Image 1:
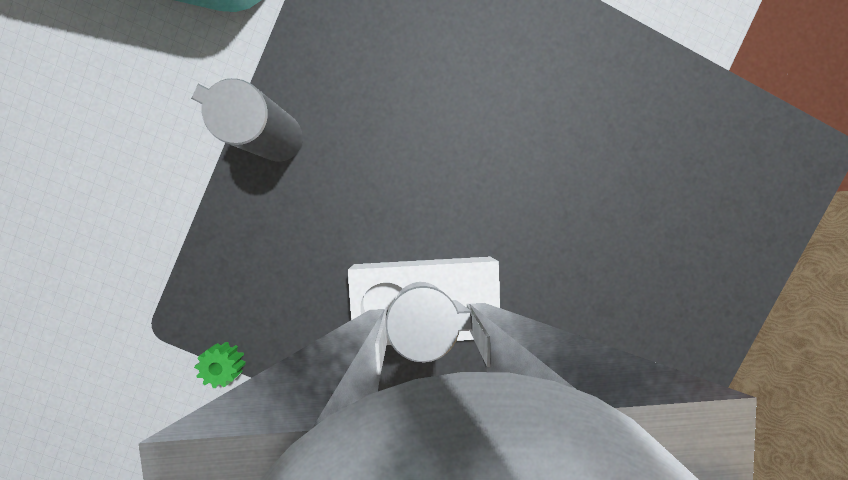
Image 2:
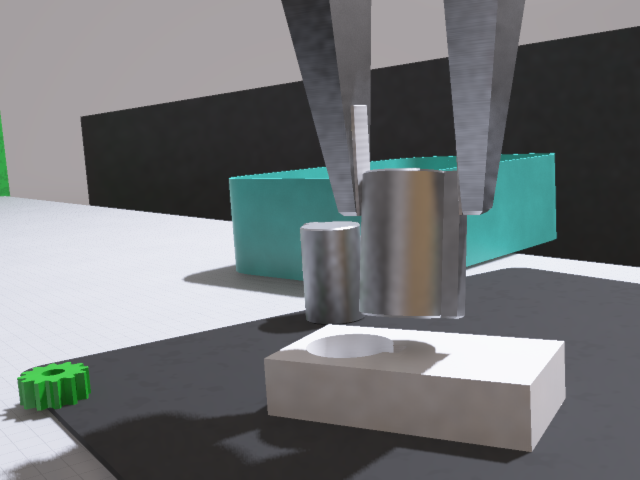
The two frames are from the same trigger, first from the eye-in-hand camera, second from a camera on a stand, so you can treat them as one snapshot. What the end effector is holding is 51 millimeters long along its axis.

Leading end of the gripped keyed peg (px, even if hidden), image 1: (420, 308)
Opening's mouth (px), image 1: (386, 307)
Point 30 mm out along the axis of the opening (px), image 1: (381, 324)
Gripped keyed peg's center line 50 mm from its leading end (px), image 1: (423, 323)
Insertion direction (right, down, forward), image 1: [-0.04, -0.08, 1.00]
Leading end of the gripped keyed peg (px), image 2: (403, 314)
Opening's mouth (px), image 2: (349, 345)
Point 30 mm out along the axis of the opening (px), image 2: (345, 265)
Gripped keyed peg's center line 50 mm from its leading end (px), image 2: (407, 175)
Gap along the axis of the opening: 12.4 mm
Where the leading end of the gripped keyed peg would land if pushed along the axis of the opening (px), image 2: (405, 348)
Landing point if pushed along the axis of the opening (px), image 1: (420, 302)
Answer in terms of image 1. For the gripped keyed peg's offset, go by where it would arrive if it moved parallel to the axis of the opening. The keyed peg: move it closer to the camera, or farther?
Farther
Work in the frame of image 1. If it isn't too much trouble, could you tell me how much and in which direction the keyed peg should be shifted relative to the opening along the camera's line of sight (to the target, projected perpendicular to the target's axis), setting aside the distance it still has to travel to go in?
5.1 mm away from the camera
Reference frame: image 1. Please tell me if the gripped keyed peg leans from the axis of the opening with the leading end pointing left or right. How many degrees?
Right, 1°
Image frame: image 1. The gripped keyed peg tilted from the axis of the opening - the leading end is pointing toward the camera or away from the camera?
Away
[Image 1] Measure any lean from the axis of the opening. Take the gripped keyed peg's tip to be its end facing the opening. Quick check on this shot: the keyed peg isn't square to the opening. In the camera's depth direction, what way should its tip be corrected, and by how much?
Toward the camera, 10°
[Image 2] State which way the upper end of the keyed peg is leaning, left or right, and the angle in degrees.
Right, 5 degrees
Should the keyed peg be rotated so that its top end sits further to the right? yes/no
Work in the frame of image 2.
no
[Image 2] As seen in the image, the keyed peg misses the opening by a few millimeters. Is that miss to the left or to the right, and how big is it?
To the right, 20.3 mm
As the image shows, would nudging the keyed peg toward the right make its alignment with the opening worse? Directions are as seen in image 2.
Yes
